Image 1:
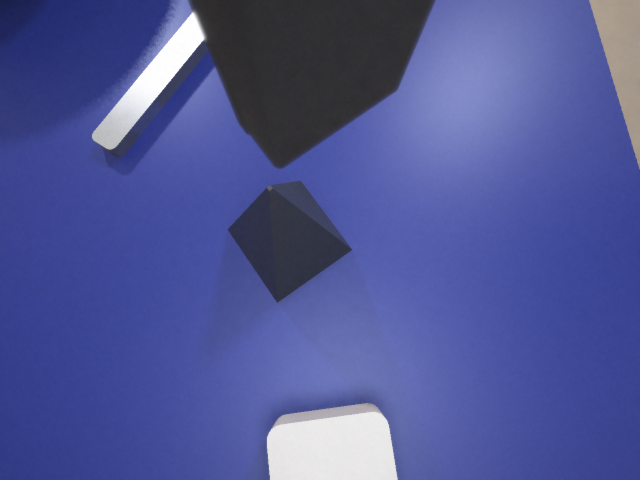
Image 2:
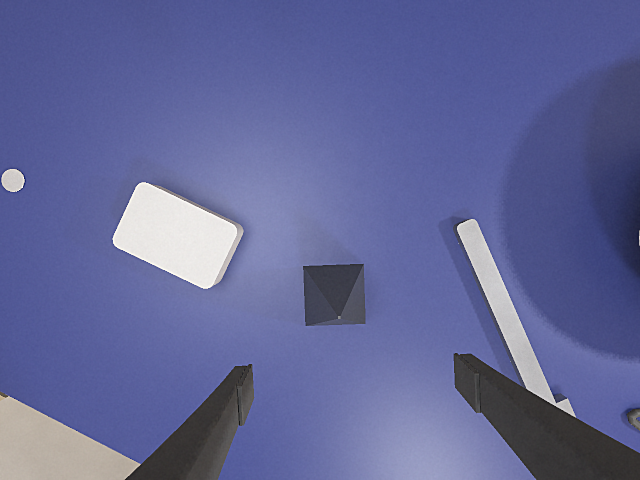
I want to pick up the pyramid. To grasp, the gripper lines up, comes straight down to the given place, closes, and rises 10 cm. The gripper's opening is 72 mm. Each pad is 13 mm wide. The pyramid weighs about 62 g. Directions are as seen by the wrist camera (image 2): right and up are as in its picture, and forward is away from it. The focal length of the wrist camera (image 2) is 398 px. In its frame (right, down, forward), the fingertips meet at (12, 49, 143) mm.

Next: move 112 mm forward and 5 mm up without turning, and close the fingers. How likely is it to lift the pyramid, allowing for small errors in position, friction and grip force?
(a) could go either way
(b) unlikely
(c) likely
a

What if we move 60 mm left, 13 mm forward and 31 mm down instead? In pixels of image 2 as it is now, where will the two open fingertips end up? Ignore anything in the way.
(107, 447) and (290, 437)
